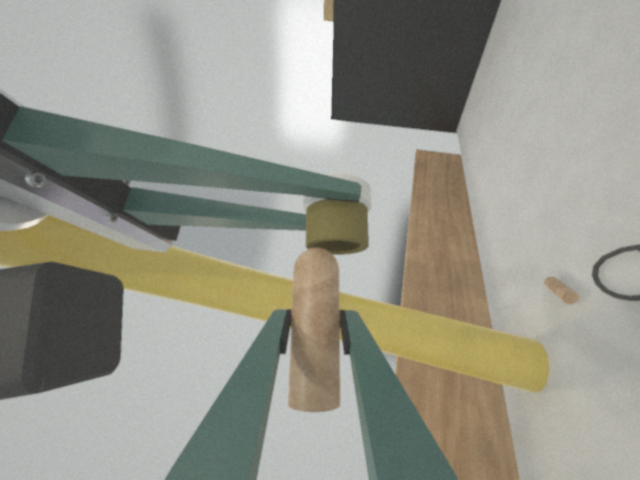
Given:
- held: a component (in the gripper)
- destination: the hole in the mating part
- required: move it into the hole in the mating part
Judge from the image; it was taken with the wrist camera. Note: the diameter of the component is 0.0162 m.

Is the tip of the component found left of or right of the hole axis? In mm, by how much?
left, 7.3 mm
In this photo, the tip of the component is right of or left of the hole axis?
left
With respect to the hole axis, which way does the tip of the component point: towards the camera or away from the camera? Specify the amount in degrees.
0 degrees
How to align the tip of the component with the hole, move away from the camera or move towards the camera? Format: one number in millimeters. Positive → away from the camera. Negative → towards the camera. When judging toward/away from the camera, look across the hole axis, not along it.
1.5
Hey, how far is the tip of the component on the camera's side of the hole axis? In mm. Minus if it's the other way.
1.5
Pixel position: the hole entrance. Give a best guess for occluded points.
(336, 247)
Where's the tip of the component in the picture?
(316, 248)
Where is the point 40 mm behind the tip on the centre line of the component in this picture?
(314, 370)
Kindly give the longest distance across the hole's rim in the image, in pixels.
46 px
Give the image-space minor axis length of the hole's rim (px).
12 px
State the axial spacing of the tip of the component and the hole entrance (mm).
0.8 mm
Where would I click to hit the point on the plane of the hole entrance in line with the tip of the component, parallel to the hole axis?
(316, 246)
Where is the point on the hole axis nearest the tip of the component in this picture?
(337, 249)
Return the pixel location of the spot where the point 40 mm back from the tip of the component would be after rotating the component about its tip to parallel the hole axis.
(314, 370)
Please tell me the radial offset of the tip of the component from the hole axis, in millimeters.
7.5 mm
